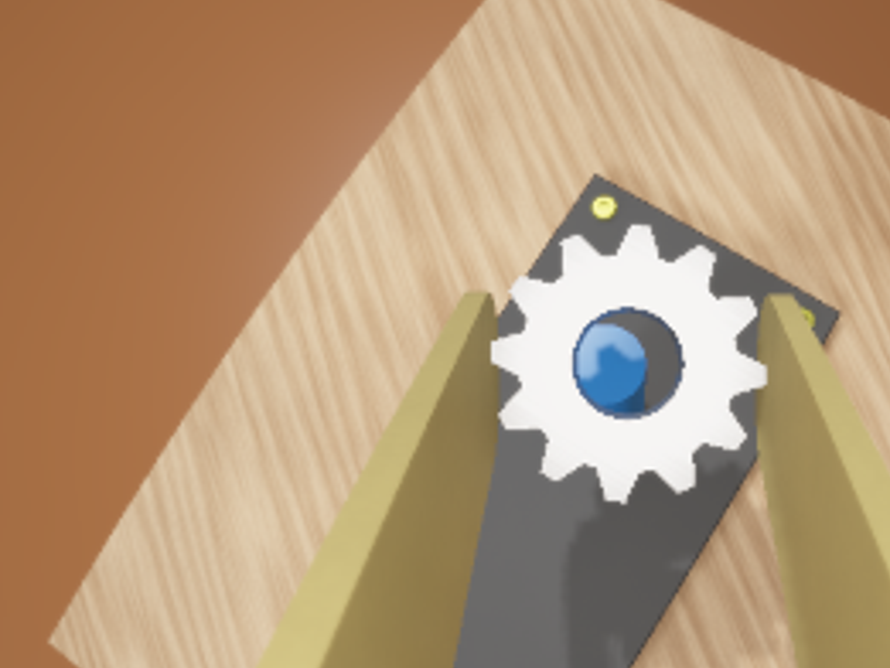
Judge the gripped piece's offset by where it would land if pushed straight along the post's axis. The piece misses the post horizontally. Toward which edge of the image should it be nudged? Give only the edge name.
left
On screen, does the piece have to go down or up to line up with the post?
Up
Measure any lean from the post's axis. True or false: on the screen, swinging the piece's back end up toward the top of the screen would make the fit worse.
False
